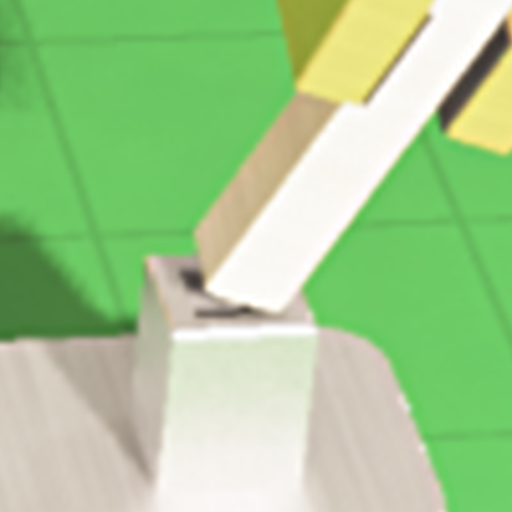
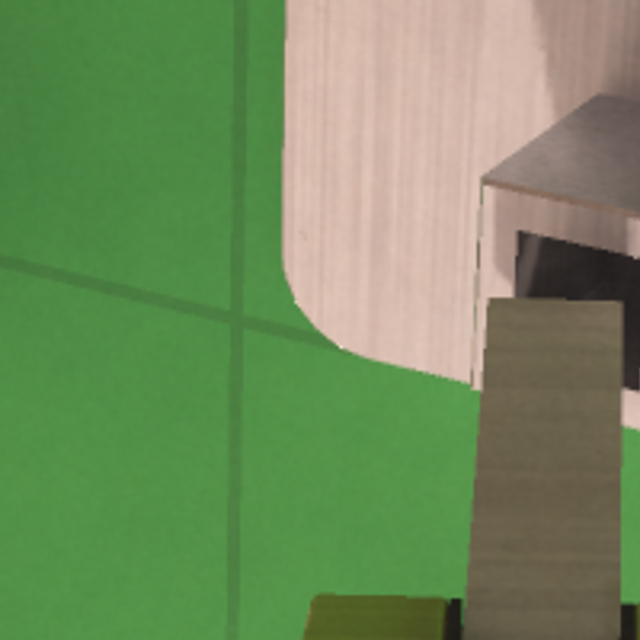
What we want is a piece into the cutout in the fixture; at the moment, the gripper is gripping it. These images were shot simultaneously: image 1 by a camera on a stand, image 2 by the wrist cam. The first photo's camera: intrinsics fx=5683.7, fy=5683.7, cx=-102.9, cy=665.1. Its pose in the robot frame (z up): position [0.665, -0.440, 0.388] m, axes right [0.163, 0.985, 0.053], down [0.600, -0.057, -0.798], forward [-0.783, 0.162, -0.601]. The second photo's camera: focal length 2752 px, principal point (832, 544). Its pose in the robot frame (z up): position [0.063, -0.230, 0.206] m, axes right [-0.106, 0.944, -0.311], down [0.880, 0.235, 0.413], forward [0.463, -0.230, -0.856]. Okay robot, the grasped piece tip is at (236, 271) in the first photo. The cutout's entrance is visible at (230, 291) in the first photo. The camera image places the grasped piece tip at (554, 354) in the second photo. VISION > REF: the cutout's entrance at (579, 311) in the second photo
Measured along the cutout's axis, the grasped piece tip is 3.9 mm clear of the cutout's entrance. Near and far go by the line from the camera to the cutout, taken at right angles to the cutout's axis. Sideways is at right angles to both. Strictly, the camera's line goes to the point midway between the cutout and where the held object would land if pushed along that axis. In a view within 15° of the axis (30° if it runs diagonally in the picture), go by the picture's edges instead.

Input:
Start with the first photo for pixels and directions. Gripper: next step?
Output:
Swing the piece's back end 25° left and 7° away from the camera, pivoting on its leading end. Move the piece 1.8 mm away from the camera. Then push it straight in.
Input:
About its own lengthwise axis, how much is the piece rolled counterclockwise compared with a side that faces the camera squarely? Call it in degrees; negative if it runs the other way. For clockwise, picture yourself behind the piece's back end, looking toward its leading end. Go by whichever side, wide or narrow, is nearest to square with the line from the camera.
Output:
33
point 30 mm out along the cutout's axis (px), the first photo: (254, 63)
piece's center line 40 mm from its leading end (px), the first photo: (418, 27)
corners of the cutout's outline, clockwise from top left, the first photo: (177, 268), (265, 264), (284, 313), (196, 318)
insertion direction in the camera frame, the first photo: [-0.05, 0.80, 0.60]
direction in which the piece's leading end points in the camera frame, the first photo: [-0.45, 0.61, 0.65]
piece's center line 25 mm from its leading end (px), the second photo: (545, 588)
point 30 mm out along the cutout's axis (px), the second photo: (390, 476)
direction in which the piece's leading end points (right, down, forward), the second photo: [-0.05, -0.65, 0.76]
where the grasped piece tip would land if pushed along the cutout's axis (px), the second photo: (576, 334)
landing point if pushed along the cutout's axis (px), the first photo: (233, 300)
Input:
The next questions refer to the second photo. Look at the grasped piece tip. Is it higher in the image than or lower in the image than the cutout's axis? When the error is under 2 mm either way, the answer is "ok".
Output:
ok
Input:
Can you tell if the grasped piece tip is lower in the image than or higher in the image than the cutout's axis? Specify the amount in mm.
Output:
lower, 1.1 mm
